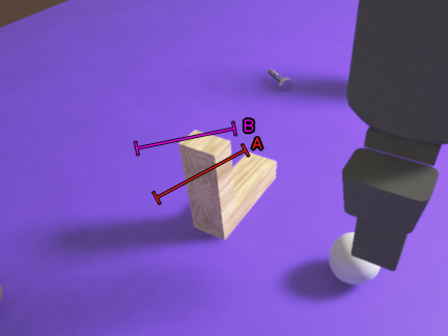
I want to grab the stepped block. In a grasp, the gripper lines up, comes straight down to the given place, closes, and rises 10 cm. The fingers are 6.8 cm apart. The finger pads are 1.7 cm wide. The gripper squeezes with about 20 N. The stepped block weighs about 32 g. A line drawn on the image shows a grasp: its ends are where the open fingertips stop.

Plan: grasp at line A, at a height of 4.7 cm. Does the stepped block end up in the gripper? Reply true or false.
true
